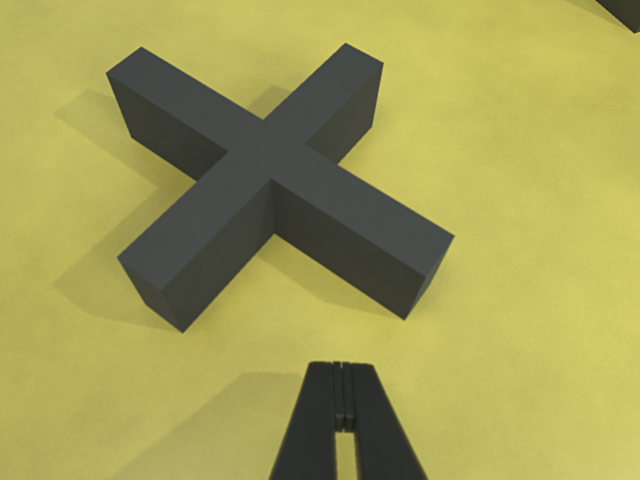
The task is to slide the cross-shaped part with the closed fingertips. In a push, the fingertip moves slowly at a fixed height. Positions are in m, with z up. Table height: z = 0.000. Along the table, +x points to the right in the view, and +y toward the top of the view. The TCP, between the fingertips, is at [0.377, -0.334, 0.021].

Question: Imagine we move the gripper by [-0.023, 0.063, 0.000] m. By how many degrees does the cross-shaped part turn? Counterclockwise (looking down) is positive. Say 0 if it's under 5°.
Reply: 0
